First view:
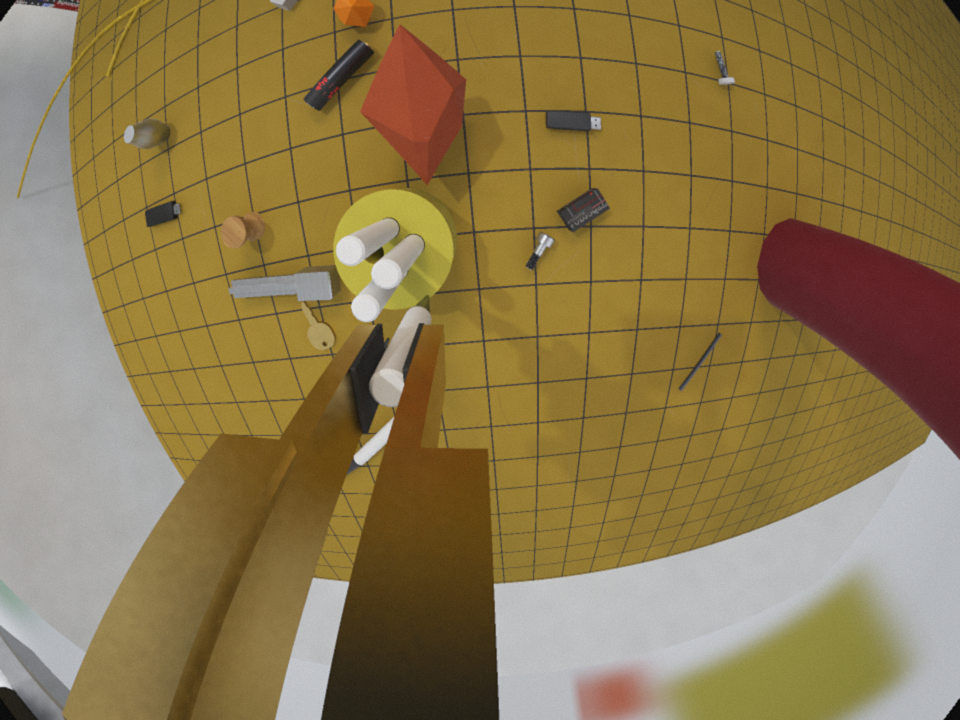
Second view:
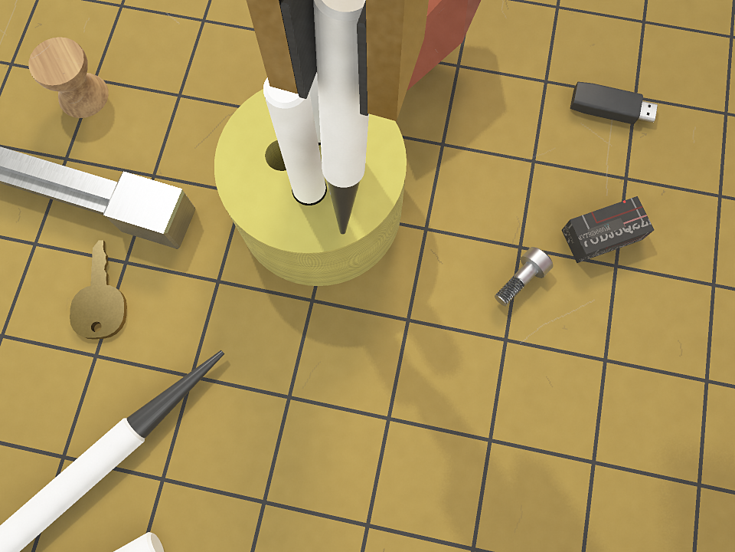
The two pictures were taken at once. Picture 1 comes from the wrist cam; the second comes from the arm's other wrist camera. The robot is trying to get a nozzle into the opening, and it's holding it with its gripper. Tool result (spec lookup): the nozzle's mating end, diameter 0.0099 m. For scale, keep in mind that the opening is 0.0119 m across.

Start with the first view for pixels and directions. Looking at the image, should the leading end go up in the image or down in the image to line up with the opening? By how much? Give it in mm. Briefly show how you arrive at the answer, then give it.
Leading end at [427, 296], opening at [373, 253]
Gap along the axis ≈ 7.4 mm
Pushed straight in, it lands at [429, 292]
Its miss has a component of 41.4 px down in the image
Scale that way ≈ 1.8 px/mm
Offset = 41.4 / 1.8 = 23.0 mm
So: up, 23.0 mm
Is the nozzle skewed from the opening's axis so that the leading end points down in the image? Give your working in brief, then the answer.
Leading end at [427, 296]
50 mm back along its center line: [415, 325]
If it were straight, that would be at [412, 335]
The difference has a component of 9.1 px up in the image
At about 2.34 px/mm, that's 9.1 / 2.34 = 3.9 mm
Its tail end leans asin(3.9 / 50) = 4° that way, so its leading end points down in the image
So: yes
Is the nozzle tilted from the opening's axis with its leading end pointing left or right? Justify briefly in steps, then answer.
Leading end at [427, 296]
50 mm back along its center line: [415, 325]
If it were straight, that would be at [412, 335]
The difference has a component of 3.3 px right
At about 2.49 px/mm, that's 3.3 / 2.49 = 1.3 mm
Its tail end leans asin(1.3 / 50) = 1° that way, so its leading end points left
So: left
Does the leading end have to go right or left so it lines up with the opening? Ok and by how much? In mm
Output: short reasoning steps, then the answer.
Leading end at [427, 296], opening at [373, 253]
Gap along the axis ≈ 7.4 mm
Pushed straight in, it lands at [429, 292]
Its miss has a component of 53.2 px right
Scale that way ≈ 1.82 px/mm
Offset = 53.2 / 1.82 = 29.2 mm
So: left, 29.2 mm
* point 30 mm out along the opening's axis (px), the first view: [356, 266]
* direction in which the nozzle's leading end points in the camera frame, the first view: [-0.04, -0.39, 0.92]
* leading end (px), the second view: [342, 231]
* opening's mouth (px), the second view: [282, 154]
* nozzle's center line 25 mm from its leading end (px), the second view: [343, 196]
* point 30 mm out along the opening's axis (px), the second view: [269, 110]
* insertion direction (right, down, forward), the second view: [0.01, 0.27, 0.96]
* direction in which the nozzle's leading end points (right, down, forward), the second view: [-0.04, 0.33, 0.94]
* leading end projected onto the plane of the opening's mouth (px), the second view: [343, 239]
